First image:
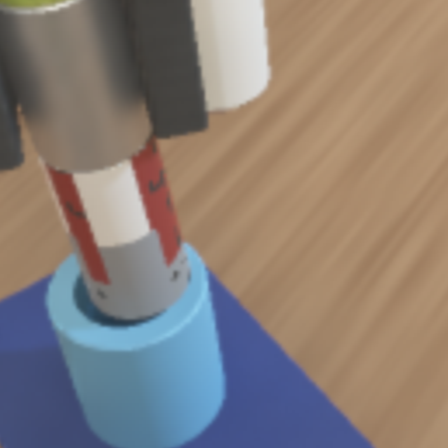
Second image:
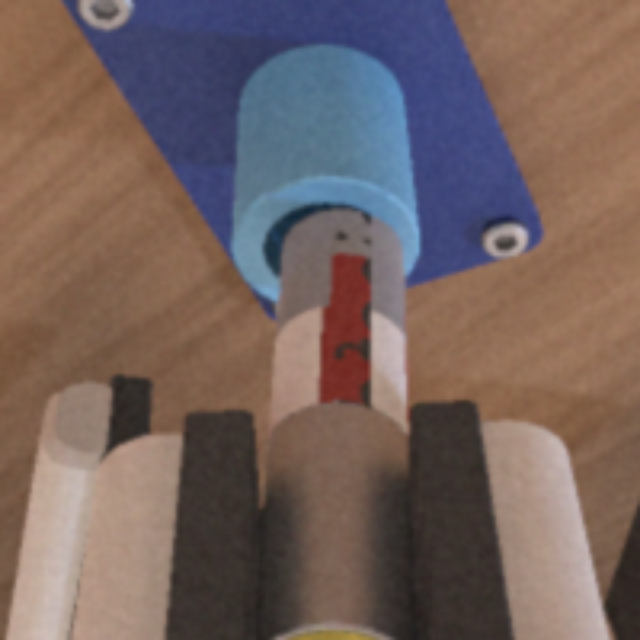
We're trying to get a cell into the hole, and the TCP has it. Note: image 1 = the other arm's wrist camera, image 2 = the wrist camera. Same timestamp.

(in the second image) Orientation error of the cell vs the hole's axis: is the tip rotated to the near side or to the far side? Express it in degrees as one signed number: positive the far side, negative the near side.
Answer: 1
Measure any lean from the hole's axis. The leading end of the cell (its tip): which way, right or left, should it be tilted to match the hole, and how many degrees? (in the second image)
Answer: Left, 3°
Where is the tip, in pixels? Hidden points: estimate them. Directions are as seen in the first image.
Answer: (140, 281)
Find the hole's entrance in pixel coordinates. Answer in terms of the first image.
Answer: (127, 285)
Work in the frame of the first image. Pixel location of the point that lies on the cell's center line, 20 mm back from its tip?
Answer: (107, 177)
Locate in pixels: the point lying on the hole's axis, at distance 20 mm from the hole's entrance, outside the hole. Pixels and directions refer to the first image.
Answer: (100, 182)
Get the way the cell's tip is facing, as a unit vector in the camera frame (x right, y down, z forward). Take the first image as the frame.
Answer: [0.06, 0.67, 0.74]
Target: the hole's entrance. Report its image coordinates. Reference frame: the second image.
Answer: (326, 248)
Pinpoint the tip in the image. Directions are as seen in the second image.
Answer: (342, 251)
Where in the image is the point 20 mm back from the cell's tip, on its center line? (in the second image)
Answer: (340, 388)
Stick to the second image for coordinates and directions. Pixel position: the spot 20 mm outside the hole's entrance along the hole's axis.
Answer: (330, 386)
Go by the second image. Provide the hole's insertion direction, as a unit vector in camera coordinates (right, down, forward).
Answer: [-0.04, -0.56, 0.83]
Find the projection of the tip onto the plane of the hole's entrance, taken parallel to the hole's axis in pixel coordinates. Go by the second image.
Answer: (342, 248)
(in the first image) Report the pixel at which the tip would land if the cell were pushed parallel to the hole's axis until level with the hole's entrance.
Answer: (141, 283)
